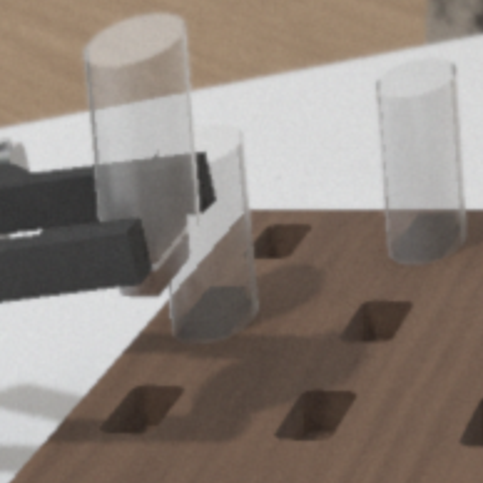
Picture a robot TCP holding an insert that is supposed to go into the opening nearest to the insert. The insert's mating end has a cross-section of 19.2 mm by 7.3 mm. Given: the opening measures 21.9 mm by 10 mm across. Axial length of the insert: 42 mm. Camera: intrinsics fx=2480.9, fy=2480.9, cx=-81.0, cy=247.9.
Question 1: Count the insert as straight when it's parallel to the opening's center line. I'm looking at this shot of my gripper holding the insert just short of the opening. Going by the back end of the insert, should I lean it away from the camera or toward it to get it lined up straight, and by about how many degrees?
Away from the camera, 3°
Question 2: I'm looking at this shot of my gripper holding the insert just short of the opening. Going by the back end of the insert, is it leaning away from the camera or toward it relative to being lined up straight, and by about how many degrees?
Toward the camera, 3°
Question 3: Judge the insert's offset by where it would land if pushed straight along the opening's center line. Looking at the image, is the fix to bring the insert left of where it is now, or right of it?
The fix is to bring it left.
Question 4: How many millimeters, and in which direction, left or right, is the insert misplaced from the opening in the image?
4.6 mm, right
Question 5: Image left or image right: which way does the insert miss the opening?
Image right
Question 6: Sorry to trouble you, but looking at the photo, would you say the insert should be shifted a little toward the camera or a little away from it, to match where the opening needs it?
away
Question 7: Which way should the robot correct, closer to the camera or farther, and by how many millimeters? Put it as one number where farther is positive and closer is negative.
+4.5 mm
